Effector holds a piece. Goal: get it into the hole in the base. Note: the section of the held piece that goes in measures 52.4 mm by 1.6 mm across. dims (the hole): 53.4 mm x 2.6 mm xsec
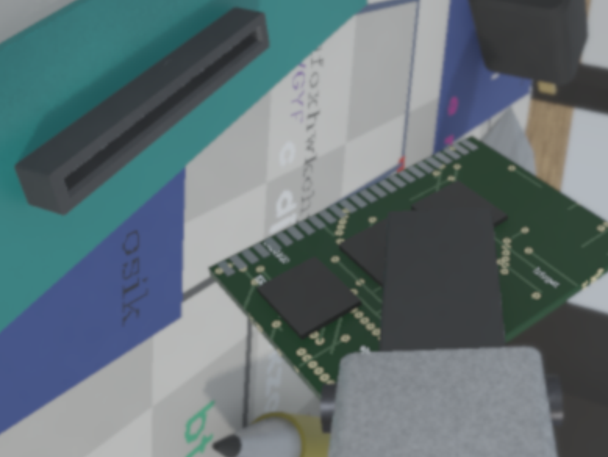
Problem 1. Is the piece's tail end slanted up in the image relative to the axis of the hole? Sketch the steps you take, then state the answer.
Leading end at x=352, y=198
30 mm back along its center line: x=468, y=293
If it were straight, that would be at x=521, y=243
The difference has a component of 57.5 px down in the image
At about 6.71 px/mm, that's 57.5 / 6.71 = 8.6 mm
Its tail end leans asin(8.6 / 30) = 17° that way, so its leading end points up in the image
Answer: No
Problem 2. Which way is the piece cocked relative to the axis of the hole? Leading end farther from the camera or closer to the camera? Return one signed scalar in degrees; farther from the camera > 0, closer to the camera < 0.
22
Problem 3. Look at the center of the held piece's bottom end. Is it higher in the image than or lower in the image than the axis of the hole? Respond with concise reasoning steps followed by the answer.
Leading end at x=352, y=198, hole at x=176, y=100
Gap along the axis ≈ 37.9 mm
Pushed straight in, it lands at x=167, y=149
Its miss has a component of 48.9 px down in the image
Scale that way ≈ 5.55 px/mm
Offset = 48.9 / 5.55 = 8.8 mm
Answer: Lower
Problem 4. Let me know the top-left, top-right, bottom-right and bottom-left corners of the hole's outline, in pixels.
x=66, y=179, x=258, y=29, x=260, y=40, x=71, y=192
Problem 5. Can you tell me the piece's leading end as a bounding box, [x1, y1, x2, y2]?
[211, 135, 468, 272]
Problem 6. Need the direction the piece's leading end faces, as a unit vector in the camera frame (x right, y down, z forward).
[-0.65, -0.40, 0.65]
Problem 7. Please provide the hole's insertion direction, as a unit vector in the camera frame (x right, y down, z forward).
[-0.93, -0.21, 0.32]
